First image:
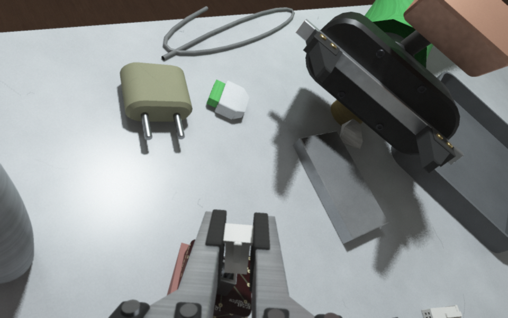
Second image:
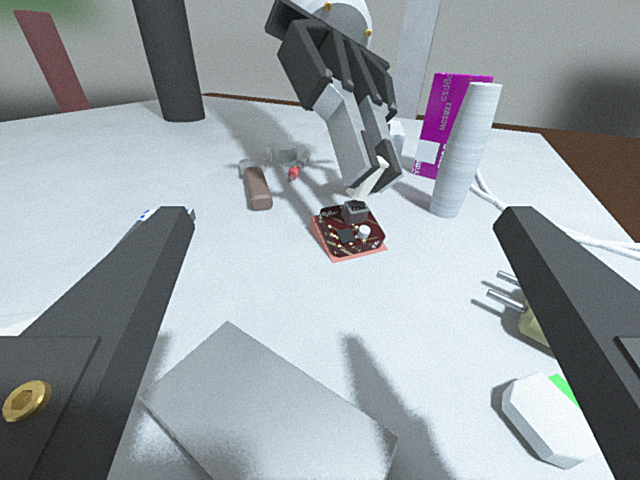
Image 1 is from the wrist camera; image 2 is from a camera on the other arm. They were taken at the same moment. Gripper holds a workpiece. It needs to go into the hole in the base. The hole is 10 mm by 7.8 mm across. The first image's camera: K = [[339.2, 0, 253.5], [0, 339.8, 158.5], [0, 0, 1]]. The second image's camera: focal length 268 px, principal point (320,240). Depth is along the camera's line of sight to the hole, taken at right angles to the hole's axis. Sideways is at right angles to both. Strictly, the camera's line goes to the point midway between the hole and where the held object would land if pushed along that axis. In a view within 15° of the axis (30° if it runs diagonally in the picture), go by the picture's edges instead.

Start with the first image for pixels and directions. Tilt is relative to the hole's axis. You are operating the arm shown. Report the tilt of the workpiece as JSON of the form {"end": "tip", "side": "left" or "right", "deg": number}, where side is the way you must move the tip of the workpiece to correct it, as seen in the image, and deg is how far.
{"end": "tip", "side": "left", "deg": 16}

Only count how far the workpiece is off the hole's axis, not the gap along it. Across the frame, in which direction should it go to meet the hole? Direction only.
left

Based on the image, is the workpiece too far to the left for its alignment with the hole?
No

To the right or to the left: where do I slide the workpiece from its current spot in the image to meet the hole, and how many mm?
To the left, 3 mm

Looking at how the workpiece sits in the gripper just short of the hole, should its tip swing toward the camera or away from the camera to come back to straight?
Its tip should swing 15° toward the camera.

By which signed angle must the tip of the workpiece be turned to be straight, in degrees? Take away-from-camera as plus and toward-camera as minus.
-15°

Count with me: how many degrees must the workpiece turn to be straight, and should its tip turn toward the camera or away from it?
15 degrees, toward the camera.
